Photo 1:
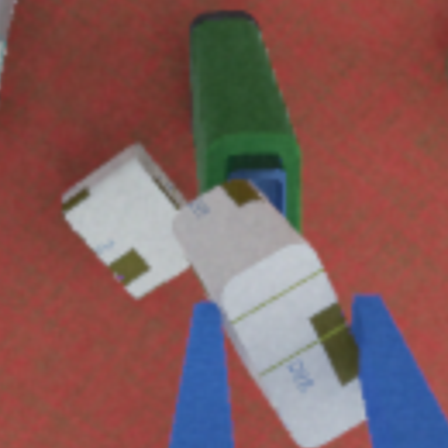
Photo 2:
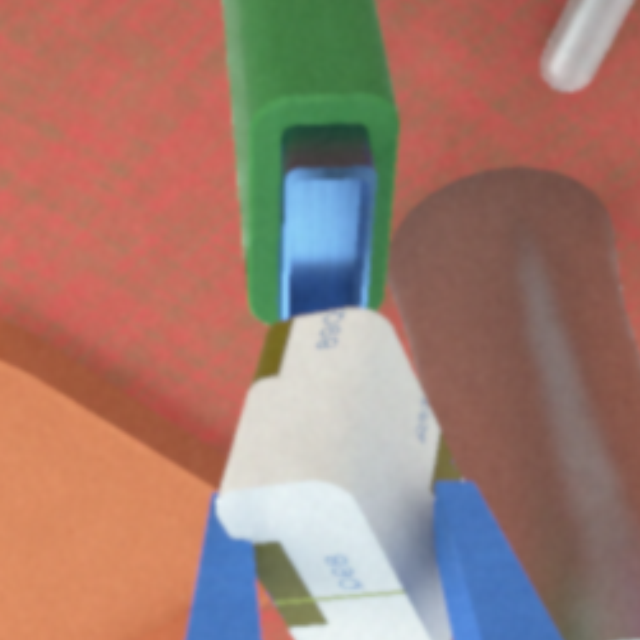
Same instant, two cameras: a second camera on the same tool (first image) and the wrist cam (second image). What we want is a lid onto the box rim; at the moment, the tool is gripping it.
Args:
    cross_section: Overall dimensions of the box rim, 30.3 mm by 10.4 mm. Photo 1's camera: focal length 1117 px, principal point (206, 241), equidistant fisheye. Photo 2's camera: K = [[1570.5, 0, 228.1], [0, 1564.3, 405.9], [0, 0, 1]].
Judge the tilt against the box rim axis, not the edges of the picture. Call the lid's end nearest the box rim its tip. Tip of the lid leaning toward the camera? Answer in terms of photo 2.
No

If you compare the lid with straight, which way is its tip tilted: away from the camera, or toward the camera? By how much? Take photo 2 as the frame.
Away from the camera, 2 degrees

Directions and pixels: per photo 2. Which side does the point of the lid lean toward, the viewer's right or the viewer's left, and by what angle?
The viewer's right, 15°

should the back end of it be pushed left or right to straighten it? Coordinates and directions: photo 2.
right

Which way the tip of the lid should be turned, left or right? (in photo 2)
It should be turned to the left.

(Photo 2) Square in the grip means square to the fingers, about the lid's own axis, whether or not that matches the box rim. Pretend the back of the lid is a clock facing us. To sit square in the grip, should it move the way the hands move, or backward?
It should move the way the hands move, 23°.

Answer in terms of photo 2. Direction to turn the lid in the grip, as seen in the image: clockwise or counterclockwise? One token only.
clockwise

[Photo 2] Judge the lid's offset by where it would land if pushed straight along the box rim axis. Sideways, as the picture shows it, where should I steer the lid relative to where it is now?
Further left

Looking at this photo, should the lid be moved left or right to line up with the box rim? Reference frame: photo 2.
It should be moved left.

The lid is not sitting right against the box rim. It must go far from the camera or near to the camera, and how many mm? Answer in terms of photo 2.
Near to the camera, by 6 mm.

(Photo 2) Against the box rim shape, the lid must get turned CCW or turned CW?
CW

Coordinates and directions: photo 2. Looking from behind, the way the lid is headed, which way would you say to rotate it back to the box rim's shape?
Clockwise.

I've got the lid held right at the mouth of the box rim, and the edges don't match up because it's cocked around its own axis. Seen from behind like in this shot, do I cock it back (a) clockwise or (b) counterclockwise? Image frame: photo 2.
a
